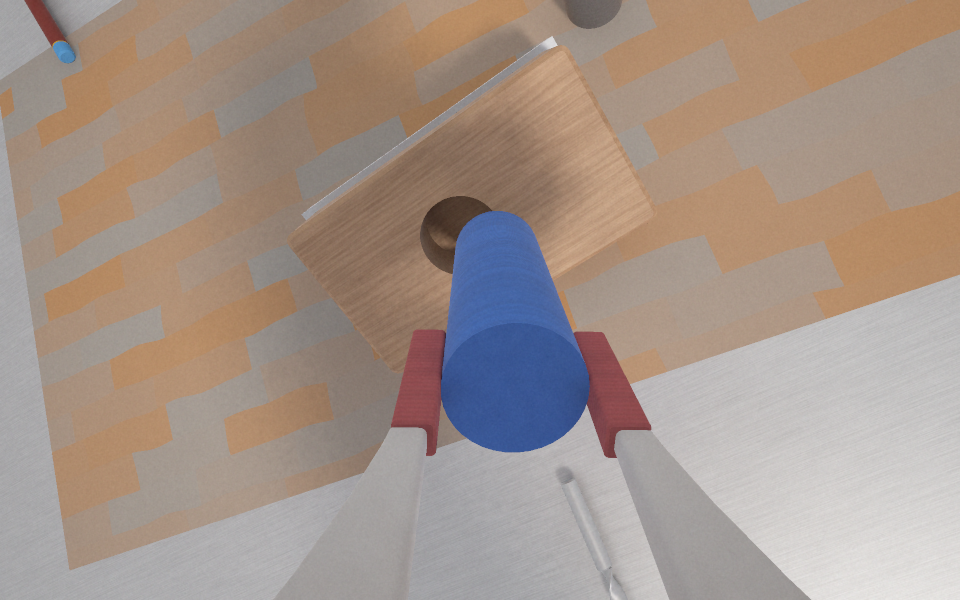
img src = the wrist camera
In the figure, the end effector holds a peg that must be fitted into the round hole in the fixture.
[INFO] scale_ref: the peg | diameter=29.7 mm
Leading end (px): [496, 251]
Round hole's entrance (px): [460, 236]
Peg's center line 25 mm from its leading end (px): [499, 274]
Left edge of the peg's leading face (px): [455, 252]
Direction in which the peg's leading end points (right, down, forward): [-0.01, -0.37, 0.93]
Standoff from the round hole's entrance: 11 mm
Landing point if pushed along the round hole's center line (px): [495, 243]
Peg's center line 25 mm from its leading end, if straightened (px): [499, 274]
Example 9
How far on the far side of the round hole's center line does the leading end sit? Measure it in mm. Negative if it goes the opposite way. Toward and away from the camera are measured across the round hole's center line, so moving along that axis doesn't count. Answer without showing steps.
3
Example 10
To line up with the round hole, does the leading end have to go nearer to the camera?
Yes
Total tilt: 0°
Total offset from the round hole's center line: 13 mm
